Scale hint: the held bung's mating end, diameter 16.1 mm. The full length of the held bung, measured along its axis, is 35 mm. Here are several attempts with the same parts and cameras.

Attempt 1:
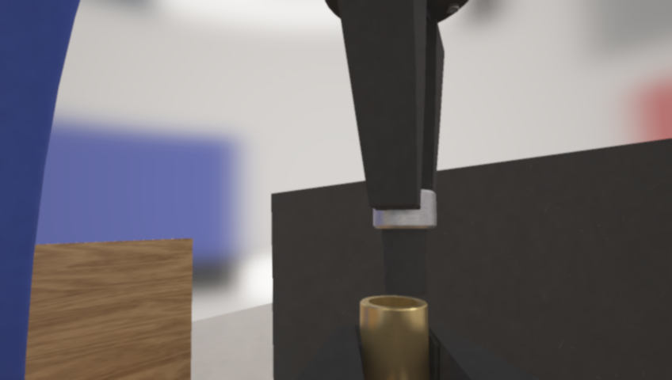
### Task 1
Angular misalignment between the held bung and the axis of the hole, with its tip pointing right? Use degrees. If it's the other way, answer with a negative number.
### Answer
0

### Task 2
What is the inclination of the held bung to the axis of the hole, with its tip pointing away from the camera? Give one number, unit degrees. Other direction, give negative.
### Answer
0

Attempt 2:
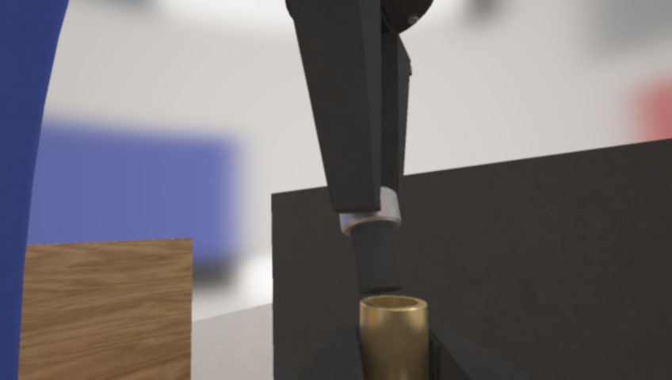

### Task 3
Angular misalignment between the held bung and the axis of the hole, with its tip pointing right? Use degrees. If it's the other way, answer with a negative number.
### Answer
8

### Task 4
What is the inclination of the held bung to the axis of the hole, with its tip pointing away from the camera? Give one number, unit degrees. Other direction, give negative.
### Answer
-17

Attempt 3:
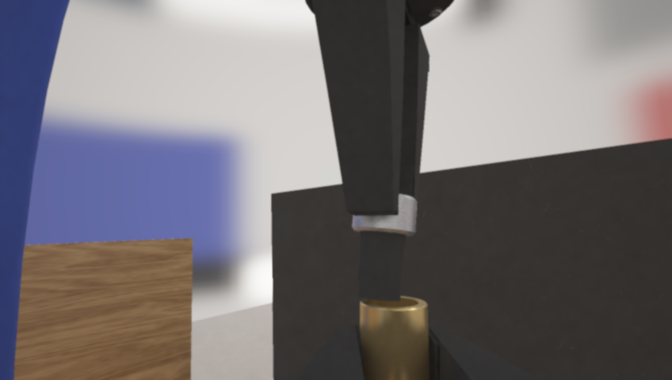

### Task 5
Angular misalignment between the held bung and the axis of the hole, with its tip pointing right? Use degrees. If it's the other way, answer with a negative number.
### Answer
-5

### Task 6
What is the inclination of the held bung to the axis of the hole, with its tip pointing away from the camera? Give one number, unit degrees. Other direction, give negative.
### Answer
-4

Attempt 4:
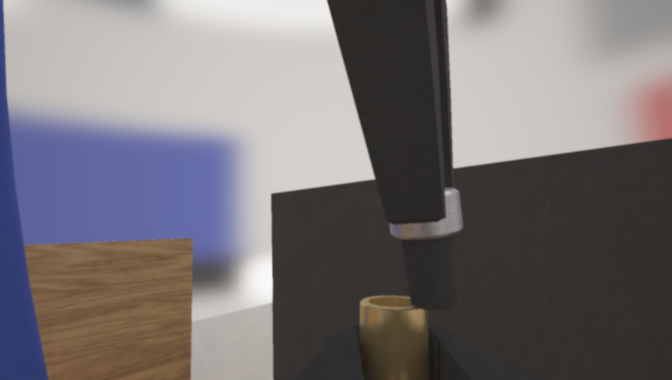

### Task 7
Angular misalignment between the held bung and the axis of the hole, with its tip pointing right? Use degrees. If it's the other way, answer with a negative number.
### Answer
5

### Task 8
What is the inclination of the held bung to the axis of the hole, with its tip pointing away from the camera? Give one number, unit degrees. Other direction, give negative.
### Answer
10

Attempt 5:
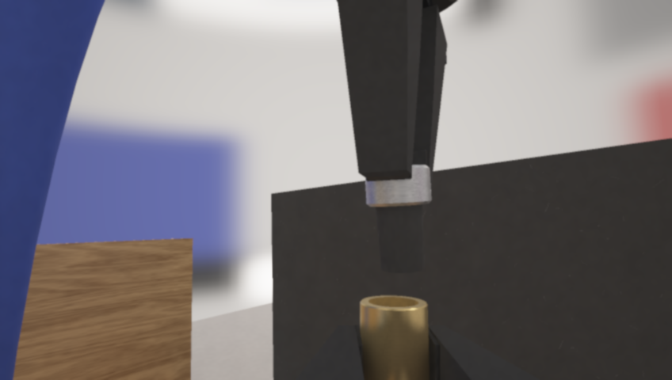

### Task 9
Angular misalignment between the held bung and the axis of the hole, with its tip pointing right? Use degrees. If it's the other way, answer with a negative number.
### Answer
2

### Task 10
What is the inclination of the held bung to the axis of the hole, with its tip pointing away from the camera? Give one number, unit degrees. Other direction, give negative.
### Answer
6

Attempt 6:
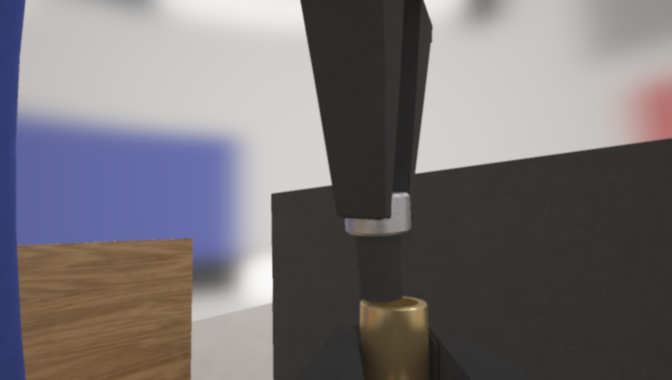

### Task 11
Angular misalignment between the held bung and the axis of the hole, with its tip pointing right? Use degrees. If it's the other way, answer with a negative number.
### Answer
2

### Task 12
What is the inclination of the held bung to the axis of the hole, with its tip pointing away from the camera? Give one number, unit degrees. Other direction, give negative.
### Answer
8

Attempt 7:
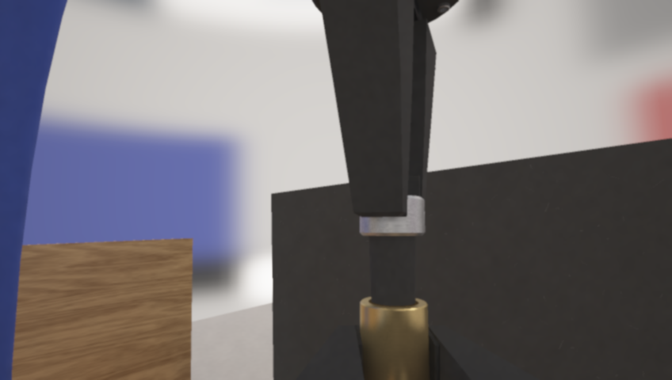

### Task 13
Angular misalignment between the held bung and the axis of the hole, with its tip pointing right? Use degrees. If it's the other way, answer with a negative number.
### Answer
0

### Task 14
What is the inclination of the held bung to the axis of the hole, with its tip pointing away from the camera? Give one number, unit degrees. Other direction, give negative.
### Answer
0

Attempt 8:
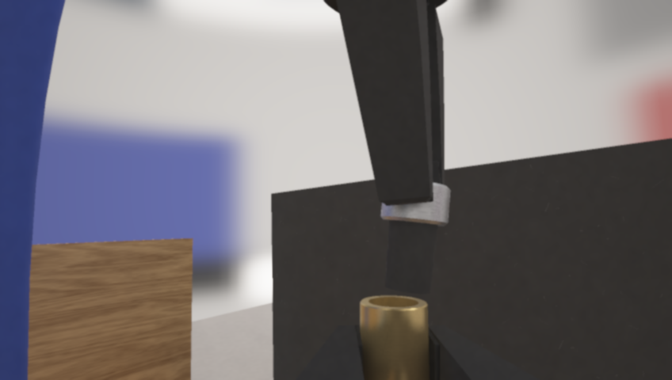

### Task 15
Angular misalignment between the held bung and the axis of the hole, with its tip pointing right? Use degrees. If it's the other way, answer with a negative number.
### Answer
-6
